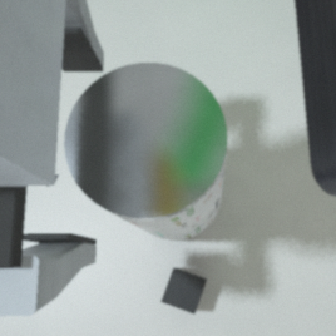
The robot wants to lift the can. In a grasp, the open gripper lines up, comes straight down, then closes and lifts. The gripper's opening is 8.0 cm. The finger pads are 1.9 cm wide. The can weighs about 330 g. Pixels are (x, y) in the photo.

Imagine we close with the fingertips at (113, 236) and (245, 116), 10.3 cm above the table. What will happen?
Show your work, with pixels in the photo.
Way in: clear.
The fingers overlap it by 1.9 cm from their tips.
Width at the pads: 6.3 cm
Once gripped, the pads press on it about 15° from head-on.
Weight: about 330 g
Center of mass: (164, 174), 1.7 cm horizontally from the middle of where it's gripped
The pads can hold that.
Answer: It's held firmly, and lifts cleanly.
